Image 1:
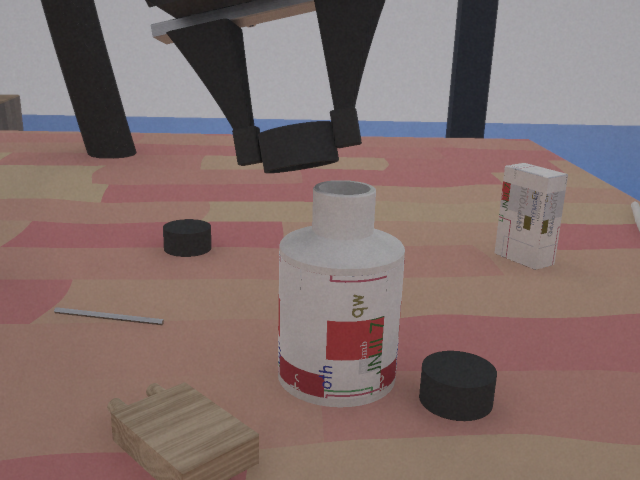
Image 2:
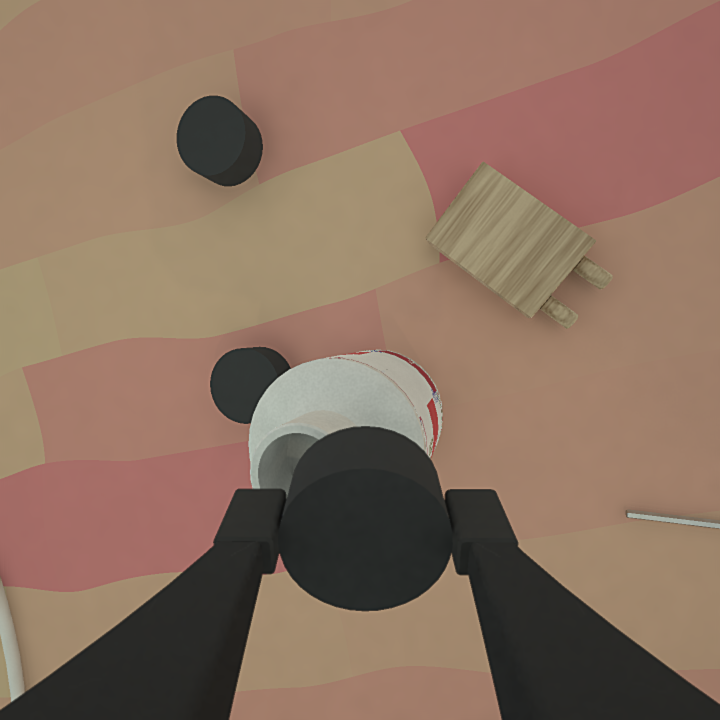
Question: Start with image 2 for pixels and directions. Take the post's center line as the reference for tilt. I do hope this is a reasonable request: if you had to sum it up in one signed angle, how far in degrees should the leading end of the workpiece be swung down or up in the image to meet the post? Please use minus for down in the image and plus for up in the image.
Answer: -16°
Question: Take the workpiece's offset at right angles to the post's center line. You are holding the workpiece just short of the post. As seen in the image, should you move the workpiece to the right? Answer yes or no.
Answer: No
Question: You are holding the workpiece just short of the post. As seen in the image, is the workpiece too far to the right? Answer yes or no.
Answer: Yes
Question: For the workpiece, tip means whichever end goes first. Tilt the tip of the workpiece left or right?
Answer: Right
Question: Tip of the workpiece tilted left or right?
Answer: Left
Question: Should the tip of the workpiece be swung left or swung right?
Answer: It should be swung right.
